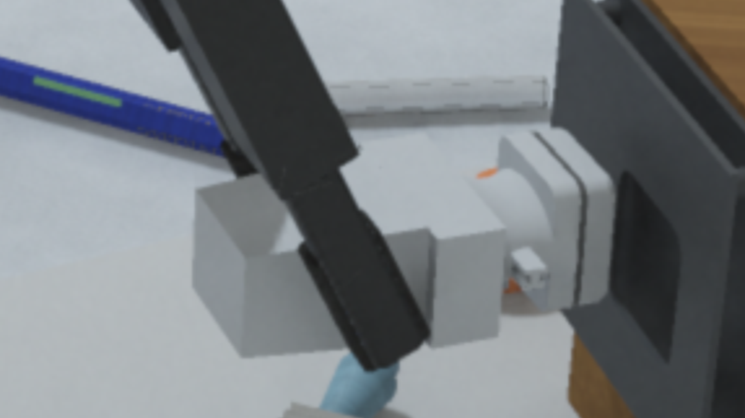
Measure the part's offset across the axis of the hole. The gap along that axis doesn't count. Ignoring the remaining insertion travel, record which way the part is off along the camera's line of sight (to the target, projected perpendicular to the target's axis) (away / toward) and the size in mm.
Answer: Away, 5 mm
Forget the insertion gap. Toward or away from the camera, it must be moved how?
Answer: Toward the camera
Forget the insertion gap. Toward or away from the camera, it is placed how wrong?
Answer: Too far away from the camera
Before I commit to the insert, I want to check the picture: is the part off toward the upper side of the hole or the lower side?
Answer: It's off toward the upper side in the picture.
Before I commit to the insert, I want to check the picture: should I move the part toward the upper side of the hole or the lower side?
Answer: Move it toward the lower side in the picture.
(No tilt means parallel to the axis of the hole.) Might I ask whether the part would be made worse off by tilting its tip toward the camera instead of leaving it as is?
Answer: No
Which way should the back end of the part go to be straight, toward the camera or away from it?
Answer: Away from the camera, by 1.8°.
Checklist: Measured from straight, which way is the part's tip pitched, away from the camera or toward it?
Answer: The tip is pitched 1.8° away from the camera.
